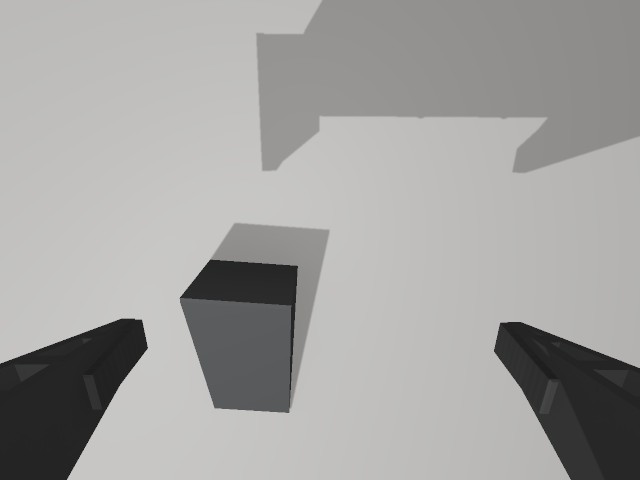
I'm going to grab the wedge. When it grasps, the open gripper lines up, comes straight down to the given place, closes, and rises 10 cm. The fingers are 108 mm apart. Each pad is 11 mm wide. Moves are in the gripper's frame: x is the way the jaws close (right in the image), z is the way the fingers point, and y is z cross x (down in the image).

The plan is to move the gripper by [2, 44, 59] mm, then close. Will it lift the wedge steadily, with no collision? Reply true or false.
false
